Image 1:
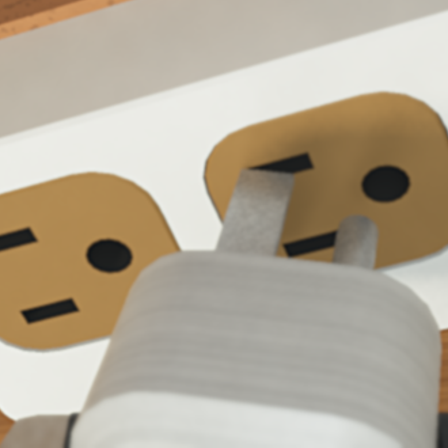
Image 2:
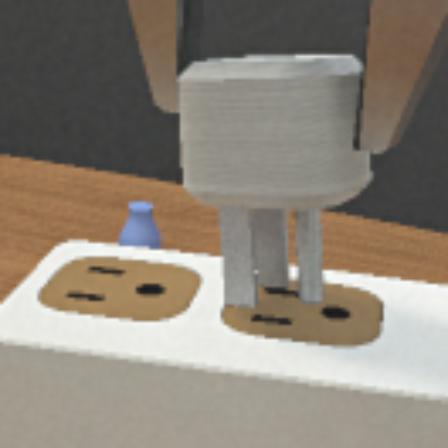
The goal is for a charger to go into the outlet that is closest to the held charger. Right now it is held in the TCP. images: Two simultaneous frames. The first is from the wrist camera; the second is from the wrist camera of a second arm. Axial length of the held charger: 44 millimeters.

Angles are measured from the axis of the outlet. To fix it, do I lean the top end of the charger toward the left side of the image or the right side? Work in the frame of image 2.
Right side

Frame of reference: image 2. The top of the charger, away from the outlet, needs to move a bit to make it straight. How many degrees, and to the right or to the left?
7° to the right

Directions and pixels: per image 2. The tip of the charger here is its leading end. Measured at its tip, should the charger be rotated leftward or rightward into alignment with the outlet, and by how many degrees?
Leftward, 7°

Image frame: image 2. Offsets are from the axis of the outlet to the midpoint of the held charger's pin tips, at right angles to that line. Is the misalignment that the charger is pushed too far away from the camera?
No

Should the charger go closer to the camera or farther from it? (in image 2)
Farther

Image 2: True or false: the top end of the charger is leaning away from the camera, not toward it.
True

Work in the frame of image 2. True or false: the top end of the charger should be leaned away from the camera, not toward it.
False

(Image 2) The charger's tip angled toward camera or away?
toward

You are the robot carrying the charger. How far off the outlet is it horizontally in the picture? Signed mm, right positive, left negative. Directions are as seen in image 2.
-4 mm

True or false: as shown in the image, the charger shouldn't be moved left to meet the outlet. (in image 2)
True

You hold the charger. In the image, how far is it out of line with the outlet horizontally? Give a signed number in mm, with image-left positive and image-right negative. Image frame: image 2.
+4 mm
